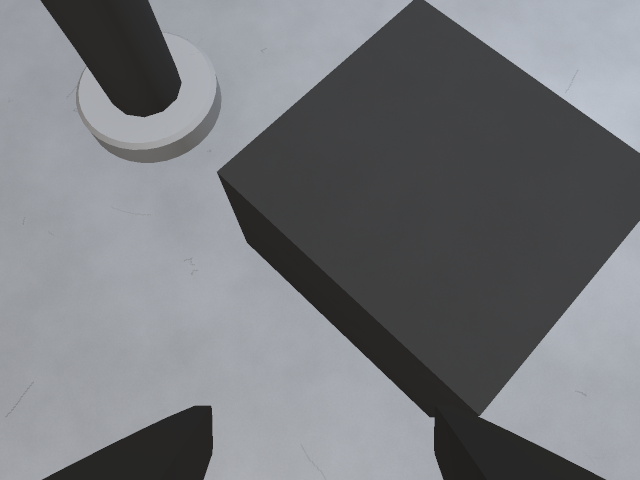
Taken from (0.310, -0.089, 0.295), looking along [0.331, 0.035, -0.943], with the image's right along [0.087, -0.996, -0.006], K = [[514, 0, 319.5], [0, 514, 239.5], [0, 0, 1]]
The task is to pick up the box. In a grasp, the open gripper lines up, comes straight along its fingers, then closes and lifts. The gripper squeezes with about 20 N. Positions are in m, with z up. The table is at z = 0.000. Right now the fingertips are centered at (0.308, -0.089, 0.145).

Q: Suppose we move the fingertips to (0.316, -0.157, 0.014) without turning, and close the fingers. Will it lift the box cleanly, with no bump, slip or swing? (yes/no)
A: no

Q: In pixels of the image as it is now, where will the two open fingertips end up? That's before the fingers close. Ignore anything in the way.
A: (395, 422) and (514, 422)

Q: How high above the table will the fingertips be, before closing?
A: 0.014 m
